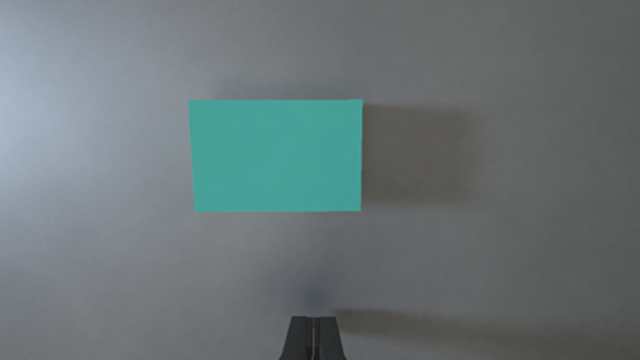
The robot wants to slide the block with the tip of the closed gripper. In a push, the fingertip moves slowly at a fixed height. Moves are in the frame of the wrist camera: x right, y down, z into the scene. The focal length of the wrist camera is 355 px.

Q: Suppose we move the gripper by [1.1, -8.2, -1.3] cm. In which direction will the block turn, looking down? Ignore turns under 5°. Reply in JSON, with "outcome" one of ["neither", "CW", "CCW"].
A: {"outcome": "CCW"}

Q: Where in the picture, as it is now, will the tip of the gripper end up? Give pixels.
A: [341, 131]

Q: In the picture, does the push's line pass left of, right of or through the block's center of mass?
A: Right of it
